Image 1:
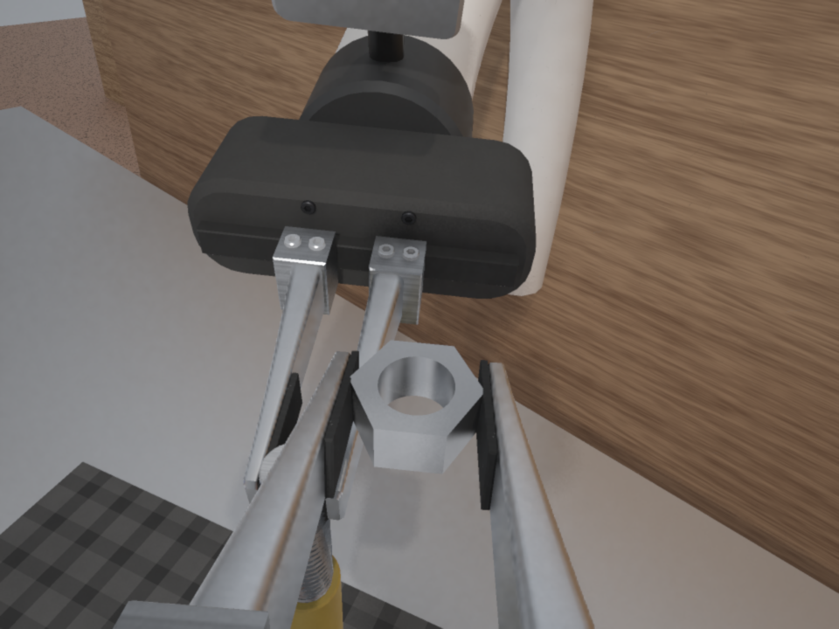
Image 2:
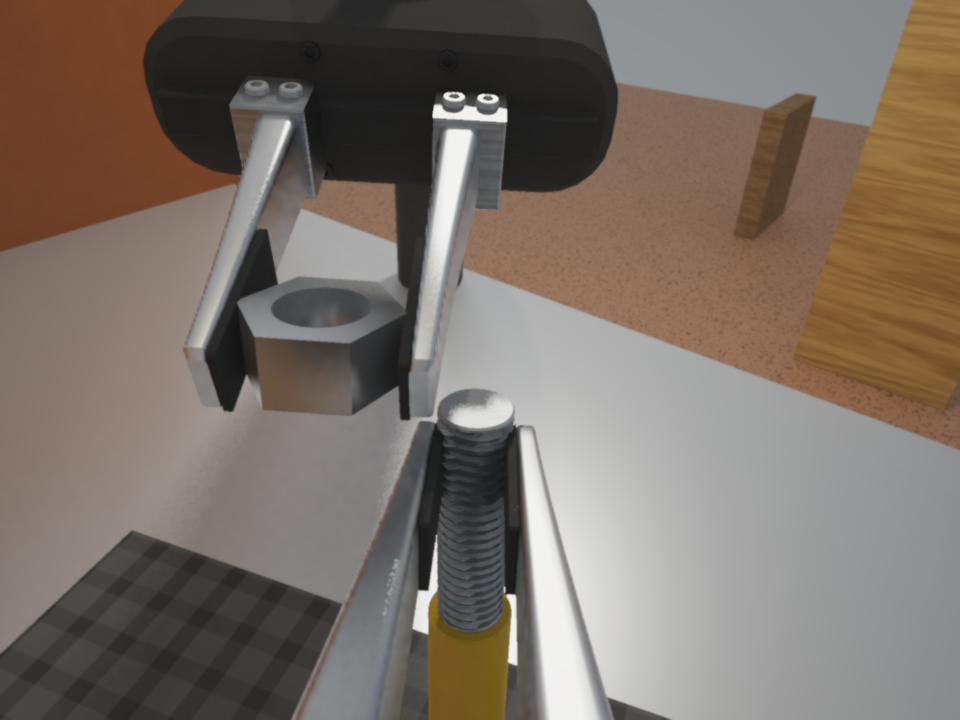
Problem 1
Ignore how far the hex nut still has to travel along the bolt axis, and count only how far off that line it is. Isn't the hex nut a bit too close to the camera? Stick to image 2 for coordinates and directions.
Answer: Yes
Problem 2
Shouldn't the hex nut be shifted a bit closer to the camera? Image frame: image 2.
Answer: No
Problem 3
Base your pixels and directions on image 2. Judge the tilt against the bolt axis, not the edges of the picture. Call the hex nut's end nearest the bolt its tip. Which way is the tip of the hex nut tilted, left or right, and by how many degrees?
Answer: Left, 2 degrees
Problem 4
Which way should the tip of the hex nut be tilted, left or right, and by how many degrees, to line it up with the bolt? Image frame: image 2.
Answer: Right, 2 degrees
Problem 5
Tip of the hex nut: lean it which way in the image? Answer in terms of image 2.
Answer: Right
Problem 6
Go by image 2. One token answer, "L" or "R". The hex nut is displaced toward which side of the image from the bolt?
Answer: L
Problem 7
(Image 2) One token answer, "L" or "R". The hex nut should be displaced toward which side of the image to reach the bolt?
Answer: R
